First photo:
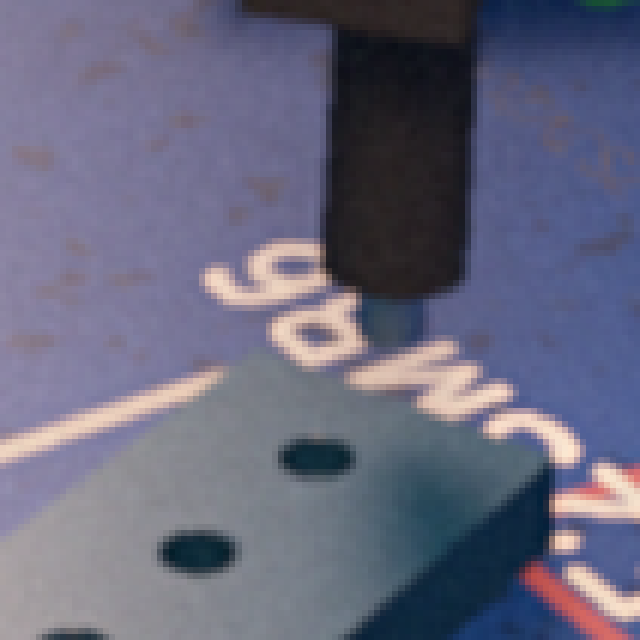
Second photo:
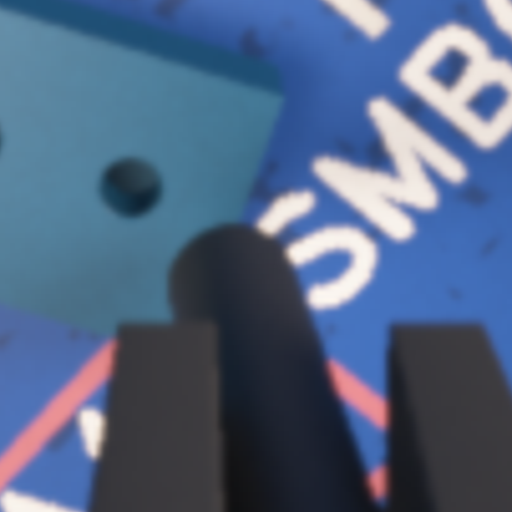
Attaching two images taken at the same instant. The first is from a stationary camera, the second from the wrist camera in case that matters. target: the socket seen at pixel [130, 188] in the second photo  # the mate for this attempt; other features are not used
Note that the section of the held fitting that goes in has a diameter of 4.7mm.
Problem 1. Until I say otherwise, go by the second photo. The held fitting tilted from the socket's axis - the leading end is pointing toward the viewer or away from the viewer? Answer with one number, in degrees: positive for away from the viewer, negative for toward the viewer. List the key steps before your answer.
If it were straight, the held fitting would be seen about 26° from end-on
It's seen about 27° from end-on
Its tail end leans 27 - 26 = 1° away from the viewer, so its leading end points toward the viewer
Answer: -1
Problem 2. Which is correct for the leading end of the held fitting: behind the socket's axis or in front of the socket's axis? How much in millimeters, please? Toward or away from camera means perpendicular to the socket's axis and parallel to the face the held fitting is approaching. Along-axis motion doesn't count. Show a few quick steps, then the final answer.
The second photo: leading end at [222, 254], socket at [130, 188]
The first photo: leading end at [389, 336], socket at [316, 457]
Let g be the gap along the axis, d the offset away from the second photo's camera, and s the offset to the right in the second photo
s ≈ 7.6 mm
In the second photo it looks 4.7 mm out along the axis: 0.4 g + 0.91 d - 0.05 s = 4.7
In the first photo it looks 8.5 mm out along the axis: 0.84 g - 0.15 d + 0.53 s = 8.5
Solving: g = 5.9 mm, d = 3.0 mm
Answer: 3.0 mm behind
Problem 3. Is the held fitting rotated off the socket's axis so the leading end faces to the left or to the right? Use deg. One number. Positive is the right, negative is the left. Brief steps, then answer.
Leading end at [222, 254]
30 mm back along its center line: [284, 462]
If it were straight, that would be at [234, 460]
The difference has a component of 50.9 px to the right
At about 15.41 px/mm, that's 50.9 / 15.41 = 3.3 mm
Its tail end leans asin(3.3 / 30) = 6° that way, so its leading end points to the left
Answer: -6
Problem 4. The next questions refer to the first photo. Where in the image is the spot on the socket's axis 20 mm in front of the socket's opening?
[317, 207]
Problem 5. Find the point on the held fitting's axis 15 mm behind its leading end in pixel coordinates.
[400, 138]
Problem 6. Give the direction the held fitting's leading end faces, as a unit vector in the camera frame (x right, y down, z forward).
[0.03, 0.91, 0.41]
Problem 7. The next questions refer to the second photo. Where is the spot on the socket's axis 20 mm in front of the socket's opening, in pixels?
[123, 301]
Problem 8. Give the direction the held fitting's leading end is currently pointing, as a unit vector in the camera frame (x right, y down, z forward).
[-0.11, -0.20, 0.97]
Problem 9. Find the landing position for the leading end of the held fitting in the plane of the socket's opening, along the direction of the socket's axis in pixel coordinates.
[221, 223]
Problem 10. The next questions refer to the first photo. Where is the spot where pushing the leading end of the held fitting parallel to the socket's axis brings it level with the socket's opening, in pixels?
[388, 408]
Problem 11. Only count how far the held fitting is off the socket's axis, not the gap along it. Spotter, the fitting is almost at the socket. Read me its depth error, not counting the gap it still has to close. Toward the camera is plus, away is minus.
-6.5 mm
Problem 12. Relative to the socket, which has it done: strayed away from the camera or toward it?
away
